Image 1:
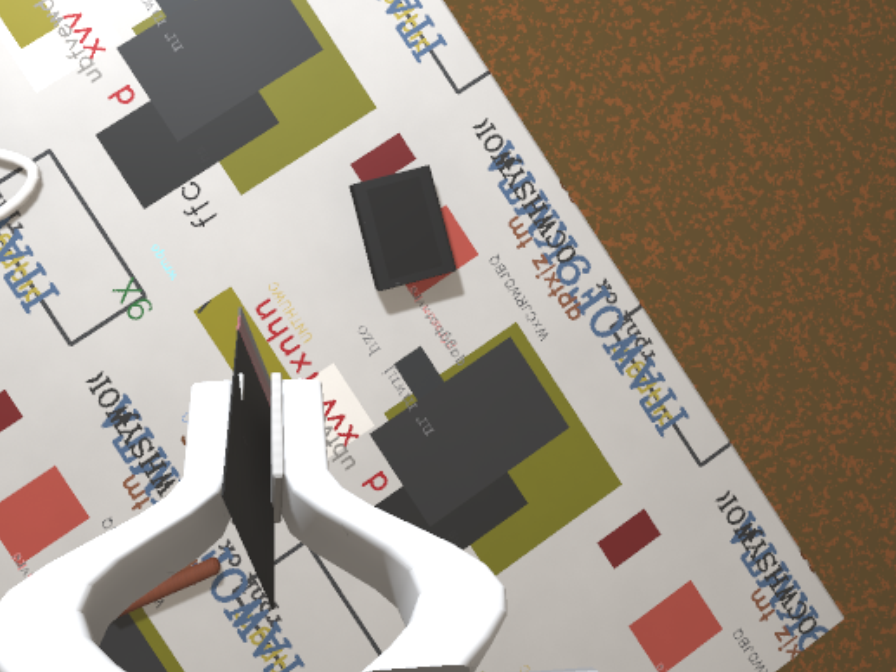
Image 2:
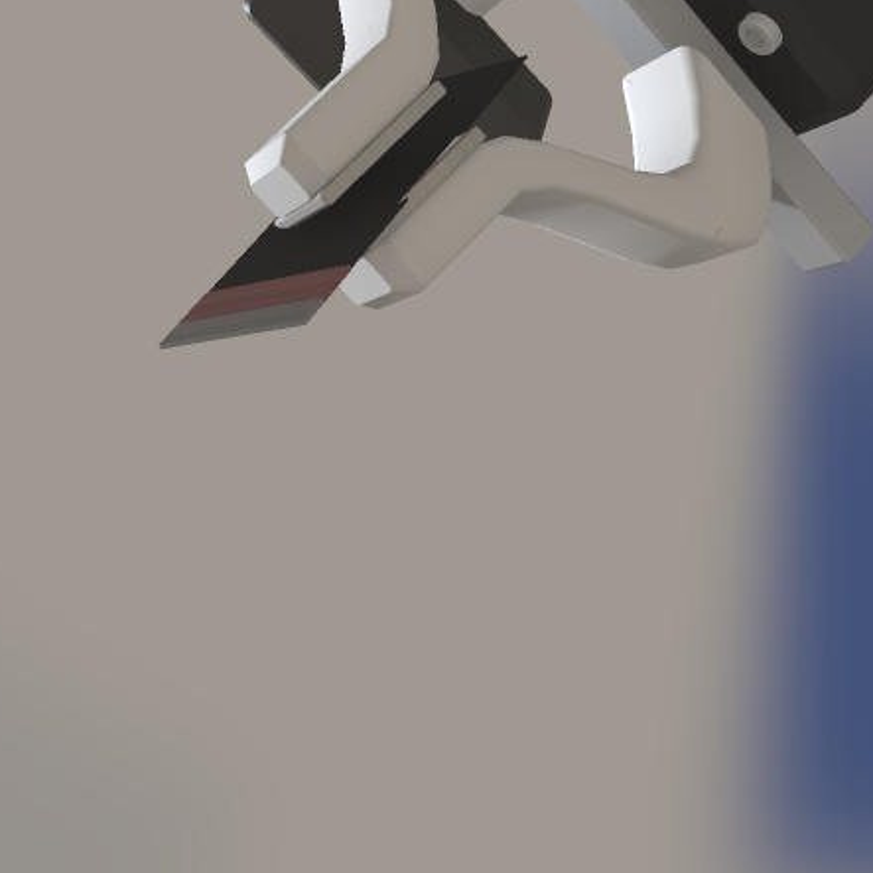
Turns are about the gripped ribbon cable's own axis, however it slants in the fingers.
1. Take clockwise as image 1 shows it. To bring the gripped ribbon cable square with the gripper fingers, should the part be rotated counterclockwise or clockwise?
clockwise
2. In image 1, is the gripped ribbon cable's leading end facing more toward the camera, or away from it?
away
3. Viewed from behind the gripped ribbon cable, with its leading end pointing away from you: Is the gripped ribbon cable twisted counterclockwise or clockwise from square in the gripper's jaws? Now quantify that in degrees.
counterclockwise, 20 degrees
